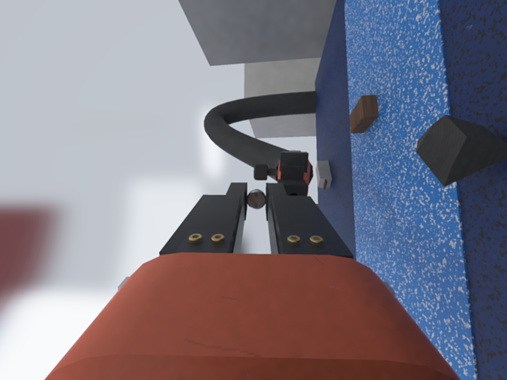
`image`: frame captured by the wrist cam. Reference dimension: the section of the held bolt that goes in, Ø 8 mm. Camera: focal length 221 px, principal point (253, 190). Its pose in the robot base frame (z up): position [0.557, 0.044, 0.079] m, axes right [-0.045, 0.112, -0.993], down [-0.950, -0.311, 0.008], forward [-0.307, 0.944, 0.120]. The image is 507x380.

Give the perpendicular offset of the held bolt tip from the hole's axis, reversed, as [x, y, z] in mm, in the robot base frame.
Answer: [-5.6, 3.1, -33.2]
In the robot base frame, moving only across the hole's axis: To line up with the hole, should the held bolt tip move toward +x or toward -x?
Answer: -x
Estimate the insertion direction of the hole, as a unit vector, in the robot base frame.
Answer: [0.00, 1.00, 0.09]
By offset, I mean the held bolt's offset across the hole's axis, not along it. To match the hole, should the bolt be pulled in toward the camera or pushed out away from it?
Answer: Pushed out
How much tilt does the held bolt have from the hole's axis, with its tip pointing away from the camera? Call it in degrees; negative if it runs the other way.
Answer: +7
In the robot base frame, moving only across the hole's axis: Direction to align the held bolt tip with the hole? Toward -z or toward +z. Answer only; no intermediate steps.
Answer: -z
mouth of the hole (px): (293, 197)
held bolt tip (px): (256, 192)
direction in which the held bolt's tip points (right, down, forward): [0.03, -0.19, 0.98]
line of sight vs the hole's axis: 22°
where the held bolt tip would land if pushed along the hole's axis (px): (256, 192)
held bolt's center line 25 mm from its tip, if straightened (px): (256, 202)
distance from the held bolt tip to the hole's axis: 33.8 mm
